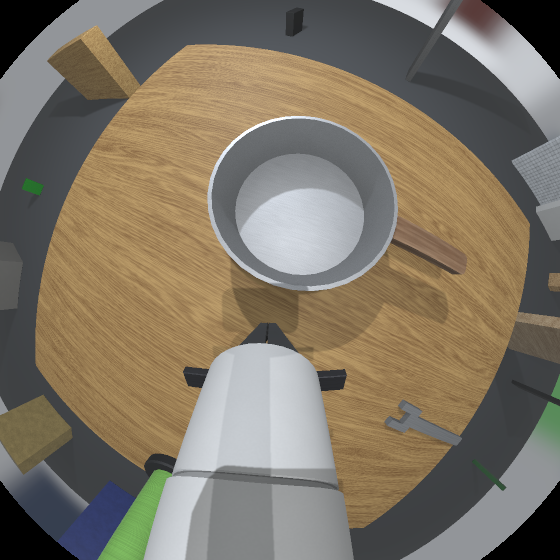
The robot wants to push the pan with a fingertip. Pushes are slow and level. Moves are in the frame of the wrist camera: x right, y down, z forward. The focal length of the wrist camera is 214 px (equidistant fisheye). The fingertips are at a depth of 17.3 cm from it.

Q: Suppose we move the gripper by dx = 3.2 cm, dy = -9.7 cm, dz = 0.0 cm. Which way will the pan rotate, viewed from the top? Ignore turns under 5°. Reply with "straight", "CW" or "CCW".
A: straight

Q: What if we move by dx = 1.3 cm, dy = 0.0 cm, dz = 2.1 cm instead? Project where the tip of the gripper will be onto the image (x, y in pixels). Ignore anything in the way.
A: (284, 320)

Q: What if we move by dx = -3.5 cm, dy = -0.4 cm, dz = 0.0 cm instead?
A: (226, 319)

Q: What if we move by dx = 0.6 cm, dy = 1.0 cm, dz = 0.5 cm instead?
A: (275, 335)
